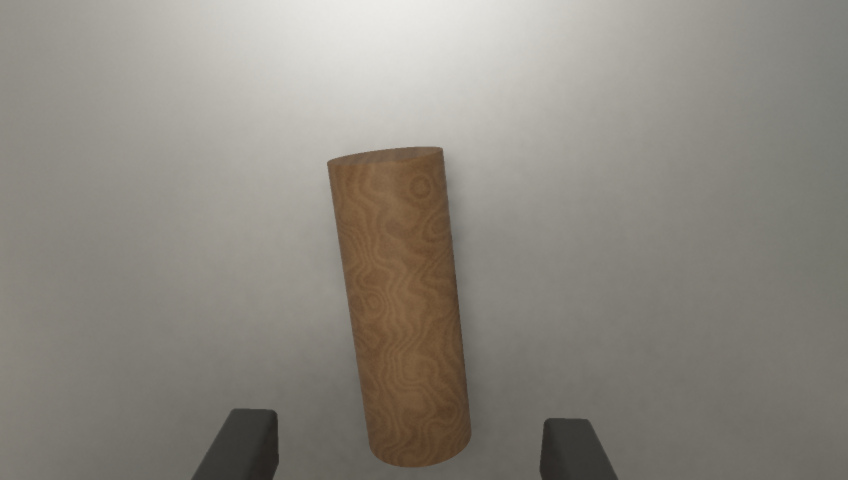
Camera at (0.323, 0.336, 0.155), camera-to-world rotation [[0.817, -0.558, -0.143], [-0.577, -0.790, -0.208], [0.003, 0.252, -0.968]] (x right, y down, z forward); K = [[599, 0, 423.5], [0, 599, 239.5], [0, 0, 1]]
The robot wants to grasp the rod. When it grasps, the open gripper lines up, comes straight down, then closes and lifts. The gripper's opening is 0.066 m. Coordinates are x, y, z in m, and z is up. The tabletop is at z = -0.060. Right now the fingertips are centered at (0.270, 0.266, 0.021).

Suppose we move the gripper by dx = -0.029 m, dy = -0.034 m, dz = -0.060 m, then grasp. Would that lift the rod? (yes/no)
no

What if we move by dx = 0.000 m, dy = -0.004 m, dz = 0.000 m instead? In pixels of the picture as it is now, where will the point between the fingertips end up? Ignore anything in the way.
(419, 450)

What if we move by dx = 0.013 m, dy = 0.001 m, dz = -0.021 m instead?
(446, 370)

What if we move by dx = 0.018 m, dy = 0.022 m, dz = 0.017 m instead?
(417, 364)
